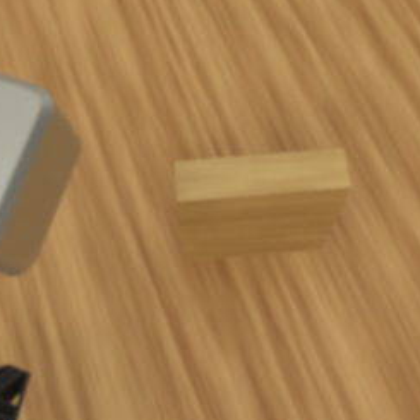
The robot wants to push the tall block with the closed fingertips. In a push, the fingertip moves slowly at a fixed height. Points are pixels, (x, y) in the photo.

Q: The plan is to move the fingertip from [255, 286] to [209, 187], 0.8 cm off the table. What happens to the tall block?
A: It slides, and turns clockwise by about 50° (seen from above).
